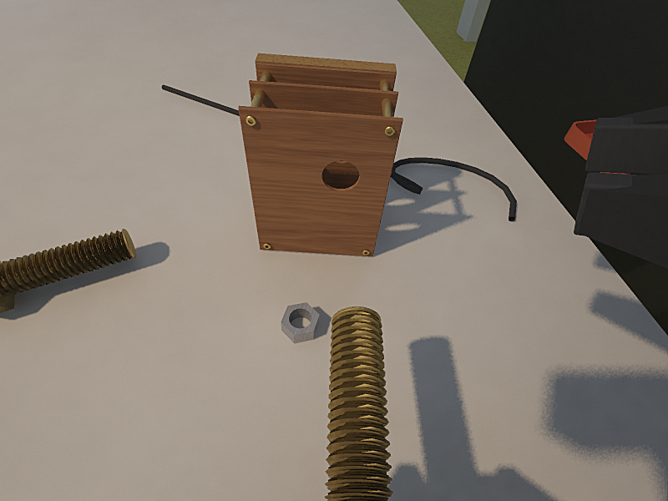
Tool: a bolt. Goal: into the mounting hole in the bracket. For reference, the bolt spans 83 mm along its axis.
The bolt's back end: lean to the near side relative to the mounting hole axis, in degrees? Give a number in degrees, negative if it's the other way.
1
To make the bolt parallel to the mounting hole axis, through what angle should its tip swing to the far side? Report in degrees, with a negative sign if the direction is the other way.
-1
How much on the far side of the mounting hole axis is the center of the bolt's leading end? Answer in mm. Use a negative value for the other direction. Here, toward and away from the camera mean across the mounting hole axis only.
2
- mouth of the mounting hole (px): [340, 176]
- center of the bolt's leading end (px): [356, 319]
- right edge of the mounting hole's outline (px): [359, 176]
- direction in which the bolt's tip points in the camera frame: [0.03, -0.75, 0.66]
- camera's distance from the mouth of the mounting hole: 20.0 cm
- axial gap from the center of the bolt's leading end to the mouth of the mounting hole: 87 mm
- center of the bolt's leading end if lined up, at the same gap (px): [336, 315]
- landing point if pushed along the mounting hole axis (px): [355, 180]
